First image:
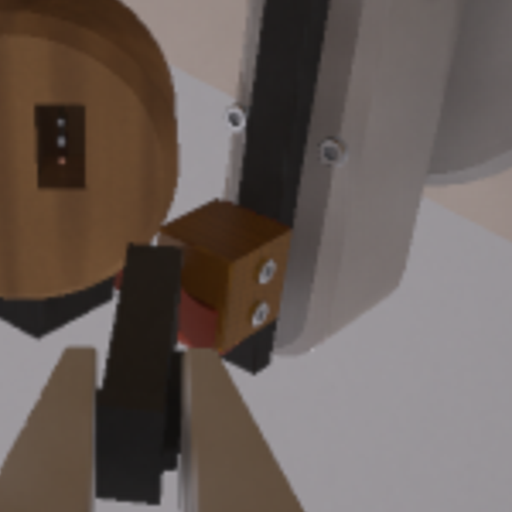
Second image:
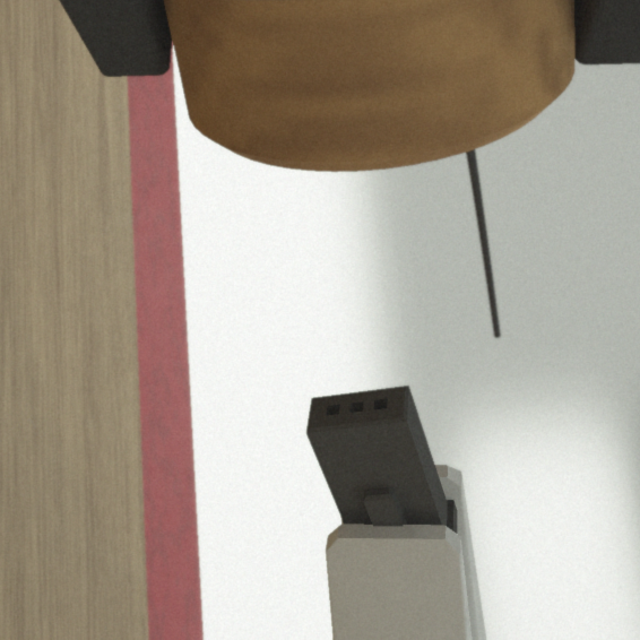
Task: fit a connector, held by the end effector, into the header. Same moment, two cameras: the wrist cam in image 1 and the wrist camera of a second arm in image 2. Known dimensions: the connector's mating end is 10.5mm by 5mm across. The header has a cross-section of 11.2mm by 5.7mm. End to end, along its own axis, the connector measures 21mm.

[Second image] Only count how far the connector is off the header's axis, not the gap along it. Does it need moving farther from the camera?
Yes.

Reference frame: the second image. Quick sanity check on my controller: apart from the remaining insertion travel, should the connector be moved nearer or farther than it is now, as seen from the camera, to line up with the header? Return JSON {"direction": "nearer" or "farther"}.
{"direction": "farther"}

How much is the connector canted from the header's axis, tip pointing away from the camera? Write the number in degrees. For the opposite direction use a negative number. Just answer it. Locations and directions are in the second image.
-5

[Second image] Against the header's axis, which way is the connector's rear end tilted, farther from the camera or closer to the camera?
Farther
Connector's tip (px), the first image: (154, 284)
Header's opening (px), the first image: (60, 147)
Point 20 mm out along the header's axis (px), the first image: (50, 243)
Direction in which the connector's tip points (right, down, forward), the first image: [0.16, -0.67, 0.72]
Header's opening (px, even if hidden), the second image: (337, 118)
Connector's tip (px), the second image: (356, 407)
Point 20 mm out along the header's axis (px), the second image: (360, 291)
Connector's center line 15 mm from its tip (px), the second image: (392, 502)
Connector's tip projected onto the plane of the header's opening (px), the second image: (321, 166)
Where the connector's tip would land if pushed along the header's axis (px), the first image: (151, 147)
